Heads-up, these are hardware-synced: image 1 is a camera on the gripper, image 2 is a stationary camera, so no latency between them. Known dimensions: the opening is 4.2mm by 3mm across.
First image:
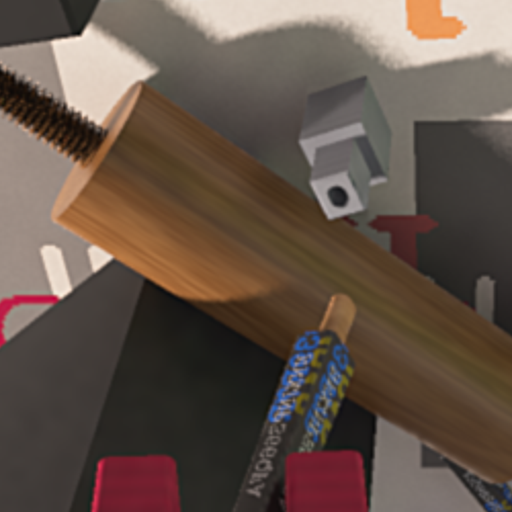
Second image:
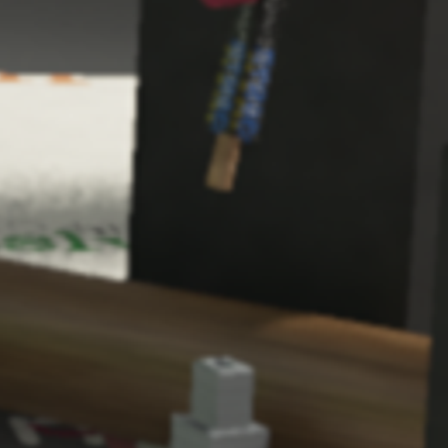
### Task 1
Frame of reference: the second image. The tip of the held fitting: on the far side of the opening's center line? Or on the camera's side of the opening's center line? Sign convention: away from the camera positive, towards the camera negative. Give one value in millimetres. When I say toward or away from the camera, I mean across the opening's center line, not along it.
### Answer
-4.7
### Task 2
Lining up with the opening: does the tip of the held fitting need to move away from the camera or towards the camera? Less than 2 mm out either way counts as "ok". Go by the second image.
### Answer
Away
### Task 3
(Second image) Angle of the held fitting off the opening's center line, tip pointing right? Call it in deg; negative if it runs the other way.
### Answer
-10
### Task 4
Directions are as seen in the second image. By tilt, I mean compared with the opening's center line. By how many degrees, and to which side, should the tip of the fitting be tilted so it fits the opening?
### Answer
10° to the right
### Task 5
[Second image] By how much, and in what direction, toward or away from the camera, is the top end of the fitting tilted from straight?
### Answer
6° away from the camera
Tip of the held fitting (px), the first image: [344, 304]
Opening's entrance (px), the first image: [338, 196]
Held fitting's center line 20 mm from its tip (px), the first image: [299, 422]
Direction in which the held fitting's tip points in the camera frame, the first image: [0.30, -0.70, 0.65]
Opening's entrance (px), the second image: [223, 364]
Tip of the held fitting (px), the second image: [217, 187]
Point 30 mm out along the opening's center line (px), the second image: [234, 173]
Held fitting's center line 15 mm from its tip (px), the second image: [240, 91]
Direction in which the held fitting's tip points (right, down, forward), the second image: [-0.23, 0.97, 0.02]
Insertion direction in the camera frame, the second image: [-0.05, 0.99, 0.11]
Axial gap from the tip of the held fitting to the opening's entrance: 28.7 mm
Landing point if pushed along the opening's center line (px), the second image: [207, 370]
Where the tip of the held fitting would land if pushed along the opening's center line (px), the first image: [360, 174]
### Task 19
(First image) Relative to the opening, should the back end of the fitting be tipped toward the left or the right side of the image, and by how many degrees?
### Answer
Toward the right side, 10 degrees
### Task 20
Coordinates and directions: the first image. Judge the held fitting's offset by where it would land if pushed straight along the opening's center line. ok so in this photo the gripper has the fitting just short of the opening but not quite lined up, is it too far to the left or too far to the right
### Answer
too far to the right
